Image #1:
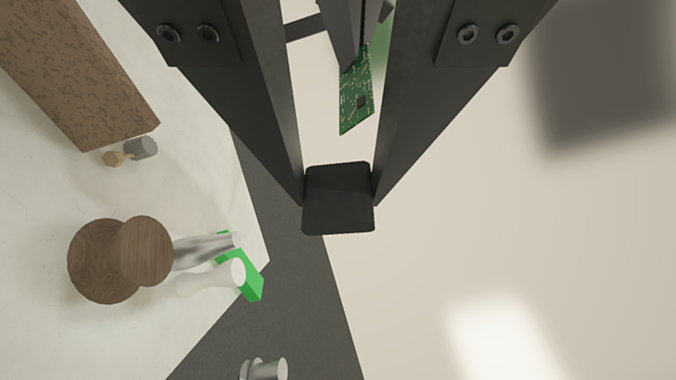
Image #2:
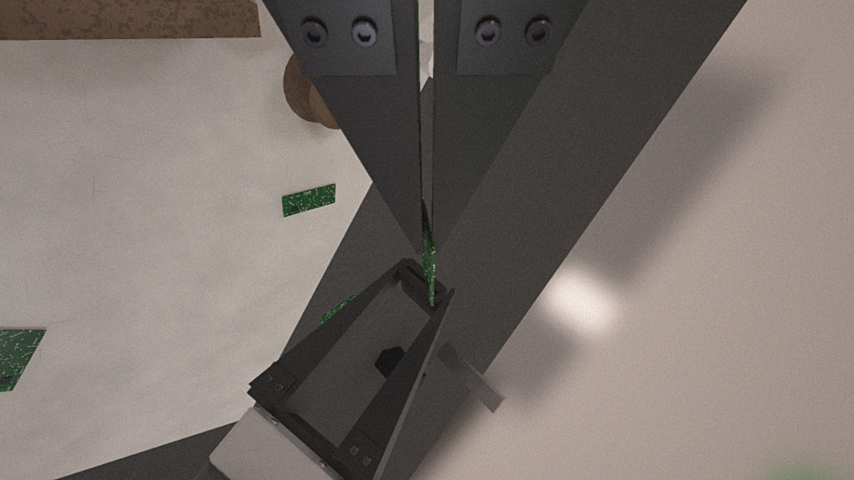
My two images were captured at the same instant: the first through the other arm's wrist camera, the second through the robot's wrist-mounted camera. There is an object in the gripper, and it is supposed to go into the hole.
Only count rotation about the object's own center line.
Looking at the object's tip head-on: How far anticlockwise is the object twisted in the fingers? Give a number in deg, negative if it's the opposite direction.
-10
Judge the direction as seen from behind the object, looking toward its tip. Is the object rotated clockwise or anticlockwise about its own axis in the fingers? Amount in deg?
10° anticlockwise
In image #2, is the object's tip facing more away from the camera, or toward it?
away
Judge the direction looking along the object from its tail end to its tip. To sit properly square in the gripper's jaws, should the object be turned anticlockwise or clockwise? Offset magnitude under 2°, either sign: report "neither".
clockwise
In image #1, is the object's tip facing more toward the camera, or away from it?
toward
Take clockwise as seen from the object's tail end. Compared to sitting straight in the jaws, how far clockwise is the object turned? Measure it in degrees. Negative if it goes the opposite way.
-10
